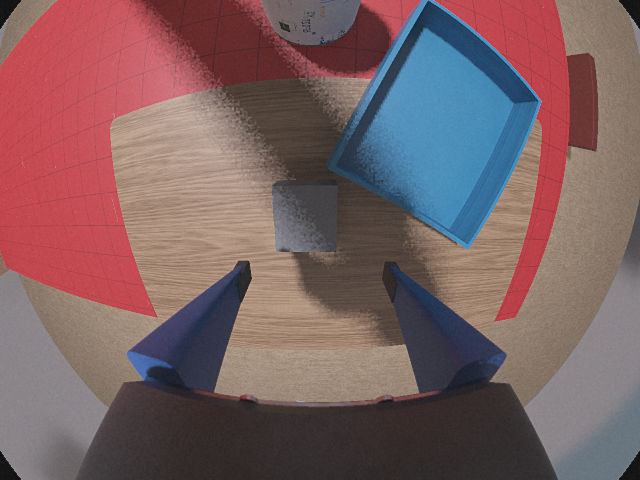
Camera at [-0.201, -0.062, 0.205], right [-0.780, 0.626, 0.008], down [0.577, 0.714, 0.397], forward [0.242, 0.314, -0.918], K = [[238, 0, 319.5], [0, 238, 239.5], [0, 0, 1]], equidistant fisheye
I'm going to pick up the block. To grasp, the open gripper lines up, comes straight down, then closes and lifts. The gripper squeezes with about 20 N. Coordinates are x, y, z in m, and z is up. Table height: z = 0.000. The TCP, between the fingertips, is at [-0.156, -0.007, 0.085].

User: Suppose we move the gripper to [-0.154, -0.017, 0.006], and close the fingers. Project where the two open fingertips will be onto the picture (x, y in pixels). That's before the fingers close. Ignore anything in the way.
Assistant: [263, 217] and [352, 218]

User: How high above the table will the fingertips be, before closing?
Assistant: 0.006 m

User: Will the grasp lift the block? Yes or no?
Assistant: Yes

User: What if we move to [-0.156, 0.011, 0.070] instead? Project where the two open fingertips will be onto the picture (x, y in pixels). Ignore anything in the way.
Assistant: [274, 276] and [390, 276]

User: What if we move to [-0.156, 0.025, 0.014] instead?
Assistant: [295, 253] and [382, 254]

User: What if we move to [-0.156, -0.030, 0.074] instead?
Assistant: [229, 234] and [358, 235]

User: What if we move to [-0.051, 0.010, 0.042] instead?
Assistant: [205, 314] and [282, 320]
